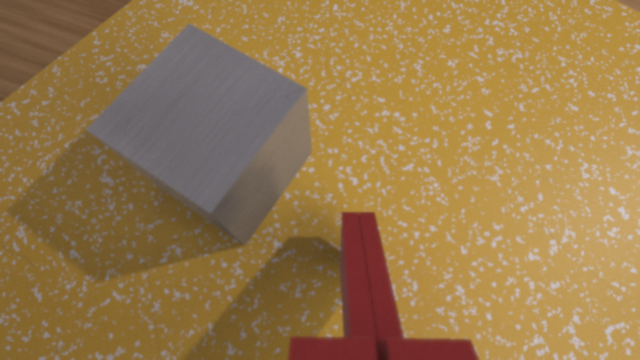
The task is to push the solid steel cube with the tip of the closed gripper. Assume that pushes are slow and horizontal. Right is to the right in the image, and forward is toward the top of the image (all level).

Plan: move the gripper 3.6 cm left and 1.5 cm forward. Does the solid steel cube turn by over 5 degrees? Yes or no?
Yes

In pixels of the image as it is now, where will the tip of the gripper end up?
(244, 193)

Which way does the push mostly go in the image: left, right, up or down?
left

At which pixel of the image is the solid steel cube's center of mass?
(219, 143)
